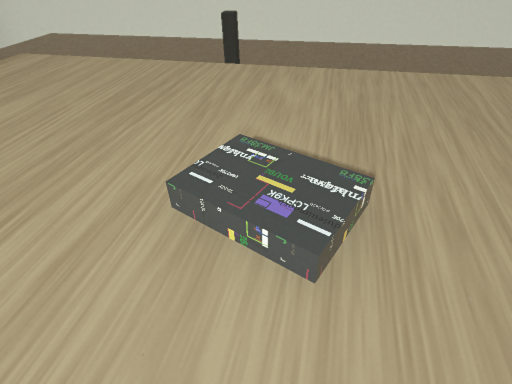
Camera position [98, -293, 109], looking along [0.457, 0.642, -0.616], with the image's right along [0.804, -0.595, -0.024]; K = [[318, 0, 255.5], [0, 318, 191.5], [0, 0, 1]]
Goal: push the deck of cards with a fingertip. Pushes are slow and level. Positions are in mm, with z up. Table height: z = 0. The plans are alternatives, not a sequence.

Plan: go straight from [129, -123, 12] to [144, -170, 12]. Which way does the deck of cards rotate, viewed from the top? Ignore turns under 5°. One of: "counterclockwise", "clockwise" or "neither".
counterclockwise

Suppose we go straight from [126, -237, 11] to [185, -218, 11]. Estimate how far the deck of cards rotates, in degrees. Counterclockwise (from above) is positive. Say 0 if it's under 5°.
36

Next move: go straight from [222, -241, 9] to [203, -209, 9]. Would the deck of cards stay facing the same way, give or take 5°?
No.

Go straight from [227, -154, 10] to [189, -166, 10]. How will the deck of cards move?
It slides, and turns counterclockwise by about 20° (seen from above).

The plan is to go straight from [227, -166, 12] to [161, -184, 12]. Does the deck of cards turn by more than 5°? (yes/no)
yes

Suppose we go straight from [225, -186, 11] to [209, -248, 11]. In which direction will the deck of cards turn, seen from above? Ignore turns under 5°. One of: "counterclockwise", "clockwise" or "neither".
clockwise

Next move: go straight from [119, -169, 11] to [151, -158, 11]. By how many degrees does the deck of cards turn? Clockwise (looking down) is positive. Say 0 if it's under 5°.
23

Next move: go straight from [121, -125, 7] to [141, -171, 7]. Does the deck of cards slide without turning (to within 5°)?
No.
